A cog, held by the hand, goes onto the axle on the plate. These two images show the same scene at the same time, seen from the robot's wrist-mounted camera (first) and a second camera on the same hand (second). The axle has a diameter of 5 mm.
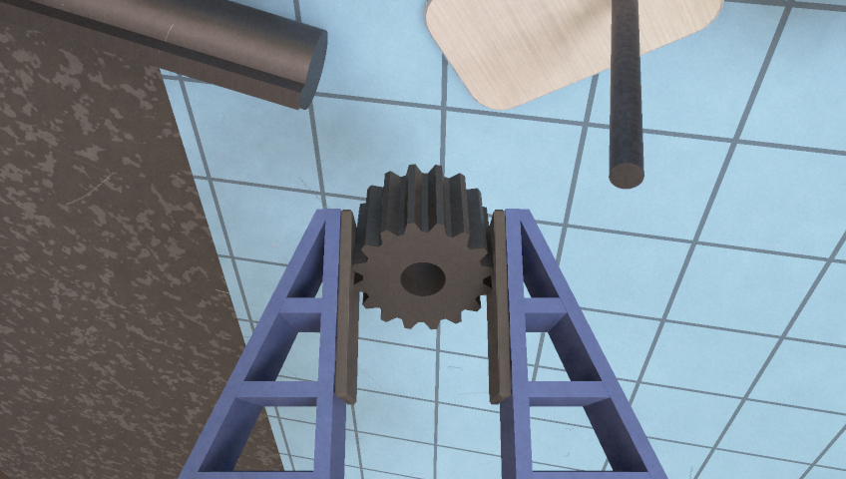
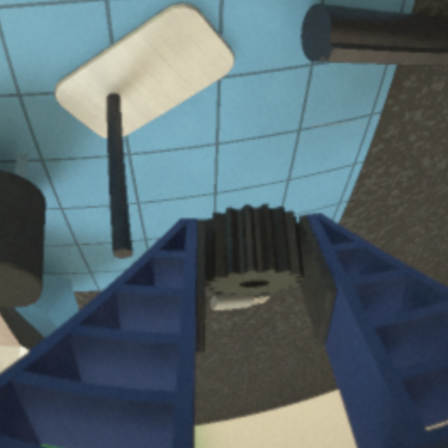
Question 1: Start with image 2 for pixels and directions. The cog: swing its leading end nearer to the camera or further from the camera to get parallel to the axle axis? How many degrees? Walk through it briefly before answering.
Leading end at [250, 222]
10 mm back along its center line: [253, 263]
If it were straight, that would be at [262, 259]
The difference has a component of 2.4 px further from the camera
At about 1.89 px/mm, that's 2.4 / 1.89 = 1.3 mm
Its rear end leans asin(1.3 / 10) = 7° that way, so its leading end points nearer to the camera
Final answer: 7° further
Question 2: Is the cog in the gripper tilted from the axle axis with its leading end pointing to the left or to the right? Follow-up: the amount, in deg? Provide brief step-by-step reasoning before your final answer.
Leading end at [250, 222]
10 mm back along its center line: [253, 263]
If it were straight, that would be at [262, 259]
The difference has a component of 9.0 px to the left
At about 4.68 px/mm, that's 9.0 / 4.68 = 1.9 mm
Its rear end leans asin(1.9 / 10) = 11° that way, so its leading end points to the right
Final answer: 11° right
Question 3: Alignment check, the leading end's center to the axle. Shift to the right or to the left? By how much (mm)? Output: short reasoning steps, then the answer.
Leading end at [250, 222], axle at [123, 254]
Gap along the axis ≈ 2.6 mm
Pushed straight on, it lands at [247, 213]
Its miss has a component of 130.9 px to the right
Scale that way ≈ 4.28 px/mm
Offset = 130.9 / 4.28 = 30.6 mm
Final answer: 30.6 mm left
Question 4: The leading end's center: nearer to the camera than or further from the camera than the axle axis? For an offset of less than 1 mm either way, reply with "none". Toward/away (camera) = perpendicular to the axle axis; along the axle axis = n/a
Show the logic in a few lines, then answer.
Image 2: leading end at [250, 222], axle at [123, 254]
Image 1: leading end at [423, 218], axle at [626, 176]
Let g be the gap along the axis, d the offset away from image 2's camera, and s the offset to the right in image 2
s ≈ 30.6 mm
In image 2 it looks -4.5 mm out along the axis: 0.89 g + 0.46 d - 0.07 s = -4.5
In image 1 it looks 5.7 mm out along the axis: 0.65 g - 0.75 d - 0.11 s = 5.7
Solving: g = 2.5 mm, d = -9.9 mm
Final answer: Nearer
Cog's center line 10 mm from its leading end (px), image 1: [423, 257]
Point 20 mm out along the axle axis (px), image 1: [627, 278]
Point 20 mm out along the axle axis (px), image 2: [130, 328]
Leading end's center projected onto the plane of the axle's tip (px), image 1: [425, 207]
